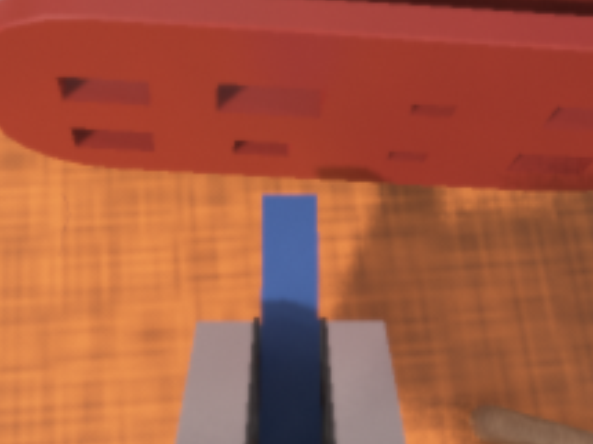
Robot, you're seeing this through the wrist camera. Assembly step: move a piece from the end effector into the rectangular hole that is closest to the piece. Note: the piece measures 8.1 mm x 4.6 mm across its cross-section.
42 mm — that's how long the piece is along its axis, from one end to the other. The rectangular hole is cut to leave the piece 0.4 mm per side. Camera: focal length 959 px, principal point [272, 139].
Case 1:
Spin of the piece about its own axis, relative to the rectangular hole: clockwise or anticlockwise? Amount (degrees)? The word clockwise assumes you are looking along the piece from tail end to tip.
6° anticlockwise
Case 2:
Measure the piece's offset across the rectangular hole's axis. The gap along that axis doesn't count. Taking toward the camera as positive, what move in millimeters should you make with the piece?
-3.2 mm
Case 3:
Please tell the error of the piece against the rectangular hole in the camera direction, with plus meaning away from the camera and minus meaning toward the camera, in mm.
-3.2 mm
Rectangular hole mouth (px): [261, 148]
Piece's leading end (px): [289, 200]
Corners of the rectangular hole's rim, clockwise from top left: [234, 140], [291, 143], [288, 156], [232, 153]
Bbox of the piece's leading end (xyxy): [262, 194, 317, 206]
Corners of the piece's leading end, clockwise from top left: [262, 194], [317, 194], [316, 206], [263, 206]
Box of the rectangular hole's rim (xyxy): [232, 140, 291, 156]
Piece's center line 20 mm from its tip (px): [290, 332]
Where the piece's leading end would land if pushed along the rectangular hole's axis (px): [291, 141]
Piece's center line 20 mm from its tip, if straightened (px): [287, 333]
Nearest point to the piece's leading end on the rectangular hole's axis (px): [259, 206]
